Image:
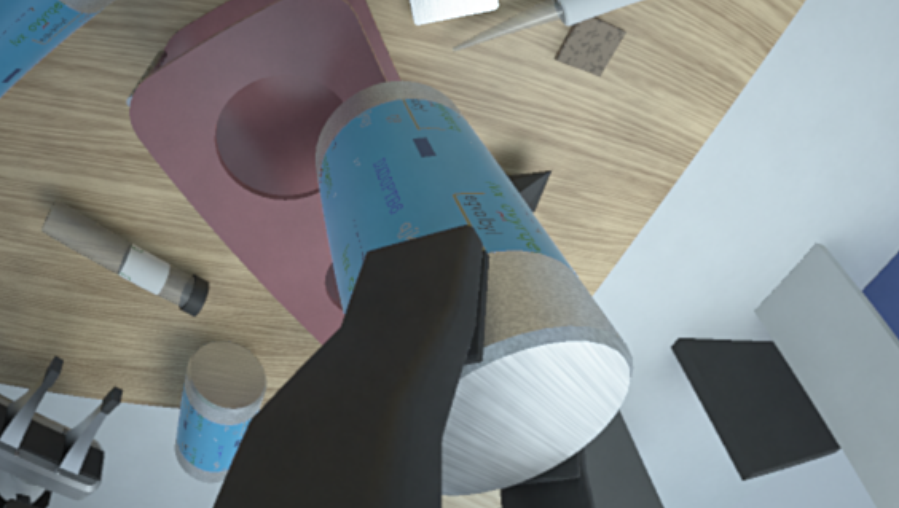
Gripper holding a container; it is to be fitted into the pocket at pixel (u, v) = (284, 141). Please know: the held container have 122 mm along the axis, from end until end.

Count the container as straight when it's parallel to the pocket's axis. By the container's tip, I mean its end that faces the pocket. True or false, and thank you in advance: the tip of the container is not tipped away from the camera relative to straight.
False

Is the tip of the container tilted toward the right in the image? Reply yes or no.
no

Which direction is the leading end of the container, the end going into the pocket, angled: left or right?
left

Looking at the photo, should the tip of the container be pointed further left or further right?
It should be pointed further right.

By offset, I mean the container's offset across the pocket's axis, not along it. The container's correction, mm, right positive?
-42.4 mm

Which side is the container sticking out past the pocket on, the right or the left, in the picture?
right
